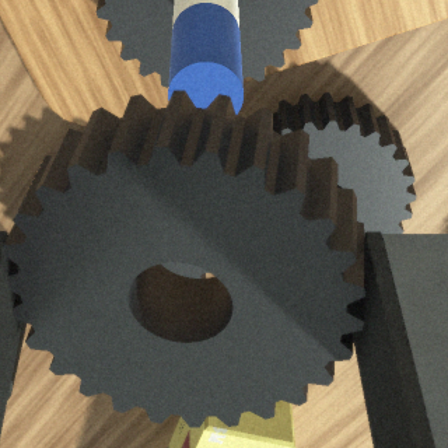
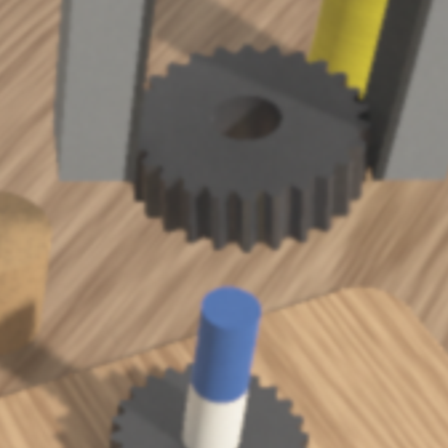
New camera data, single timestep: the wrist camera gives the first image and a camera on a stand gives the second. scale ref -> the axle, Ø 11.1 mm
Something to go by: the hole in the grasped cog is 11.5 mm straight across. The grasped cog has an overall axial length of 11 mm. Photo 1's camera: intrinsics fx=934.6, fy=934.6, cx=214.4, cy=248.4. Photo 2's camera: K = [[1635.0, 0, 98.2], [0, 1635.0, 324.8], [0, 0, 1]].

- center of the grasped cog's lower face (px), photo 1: (194, 240)
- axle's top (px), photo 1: (205, 96)
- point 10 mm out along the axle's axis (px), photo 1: (205, 132)
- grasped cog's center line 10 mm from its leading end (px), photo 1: (182, 295)
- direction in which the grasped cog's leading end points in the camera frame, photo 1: [0.12, -0.61, 0.78]
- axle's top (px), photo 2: (231, 308)
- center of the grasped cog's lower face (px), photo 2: (247, 170)
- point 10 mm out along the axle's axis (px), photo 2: (237, 268)
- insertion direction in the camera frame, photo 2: [-0.06, 0.70, 0.72]
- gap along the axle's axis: 33 mm
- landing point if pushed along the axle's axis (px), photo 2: (224, 310)
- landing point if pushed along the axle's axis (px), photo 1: (197, 100)

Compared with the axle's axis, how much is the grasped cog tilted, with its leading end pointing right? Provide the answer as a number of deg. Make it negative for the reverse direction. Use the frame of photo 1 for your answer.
+7

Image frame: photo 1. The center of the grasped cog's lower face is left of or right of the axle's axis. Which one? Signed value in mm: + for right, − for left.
-1

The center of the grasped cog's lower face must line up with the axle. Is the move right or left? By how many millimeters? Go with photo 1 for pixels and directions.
1 mm right

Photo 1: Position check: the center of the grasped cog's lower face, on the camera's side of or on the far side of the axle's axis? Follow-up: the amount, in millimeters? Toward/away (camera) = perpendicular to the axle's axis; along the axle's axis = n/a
1 mm to the far side

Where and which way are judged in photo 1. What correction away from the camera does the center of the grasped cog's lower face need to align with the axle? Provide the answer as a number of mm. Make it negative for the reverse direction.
-1
